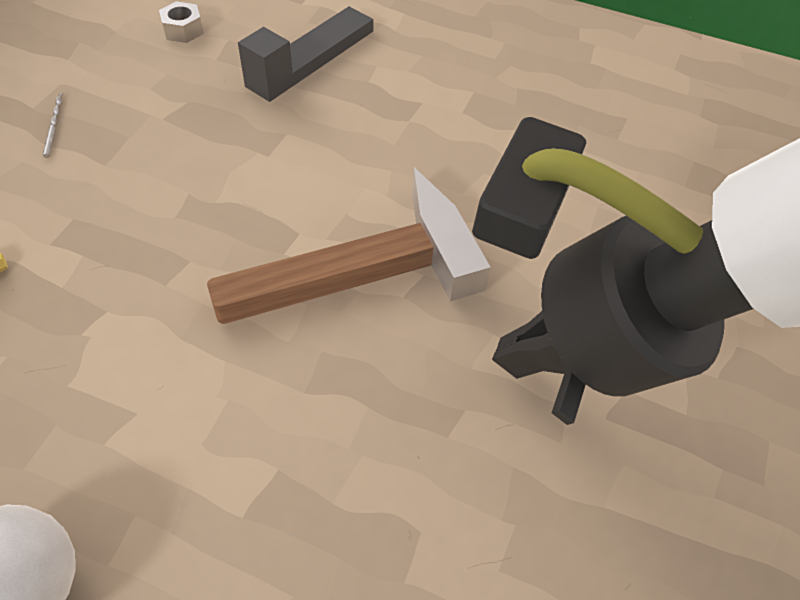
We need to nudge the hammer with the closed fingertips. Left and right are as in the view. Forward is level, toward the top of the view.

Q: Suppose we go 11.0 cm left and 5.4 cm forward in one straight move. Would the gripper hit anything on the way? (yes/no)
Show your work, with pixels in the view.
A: Path of the gripper's tip: [508, 358] to [332, 283]
Height above the table: 1.1 cm to 1.1 cm
After 10.6 cm, a finger hits the hammer at [348, 273].
Answer: yes
